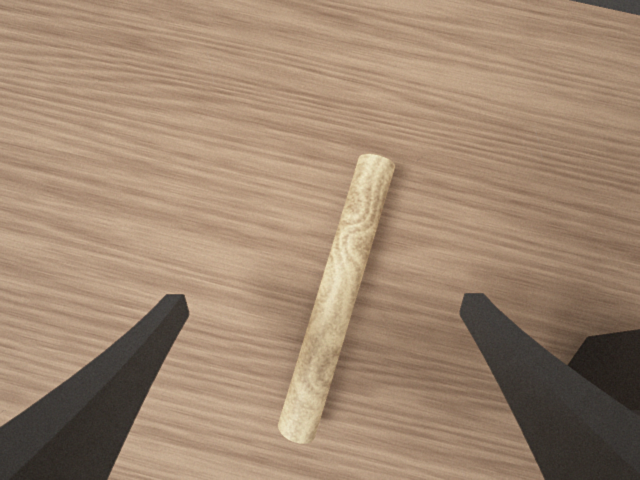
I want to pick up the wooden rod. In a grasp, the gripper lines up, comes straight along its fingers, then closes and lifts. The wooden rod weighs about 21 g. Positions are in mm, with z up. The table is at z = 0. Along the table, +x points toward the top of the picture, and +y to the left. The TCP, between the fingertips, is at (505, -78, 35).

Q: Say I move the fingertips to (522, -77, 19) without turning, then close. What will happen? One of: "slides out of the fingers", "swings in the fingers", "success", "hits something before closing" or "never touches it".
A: slides out of the fingers
